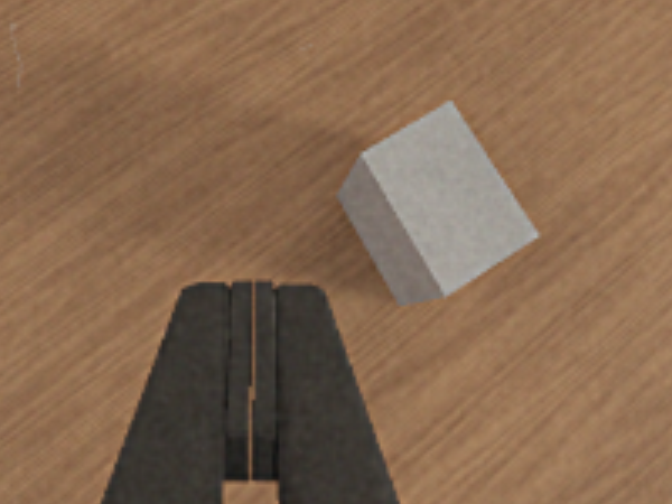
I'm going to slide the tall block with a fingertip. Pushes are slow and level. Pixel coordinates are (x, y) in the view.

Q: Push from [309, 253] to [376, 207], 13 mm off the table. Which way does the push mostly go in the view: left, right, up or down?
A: right

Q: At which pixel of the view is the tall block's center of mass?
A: [423, 212]

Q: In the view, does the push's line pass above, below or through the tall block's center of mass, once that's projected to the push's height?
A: Above it

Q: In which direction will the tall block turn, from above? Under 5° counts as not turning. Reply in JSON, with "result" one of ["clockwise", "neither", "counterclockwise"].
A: {"result": "clockwise"}
